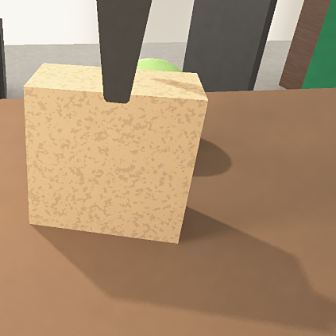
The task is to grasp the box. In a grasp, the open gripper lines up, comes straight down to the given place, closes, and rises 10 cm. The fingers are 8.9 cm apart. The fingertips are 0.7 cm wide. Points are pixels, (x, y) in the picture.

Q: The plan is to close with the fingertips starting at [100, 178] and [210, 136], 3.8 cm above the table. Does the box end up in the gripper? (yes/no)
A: no
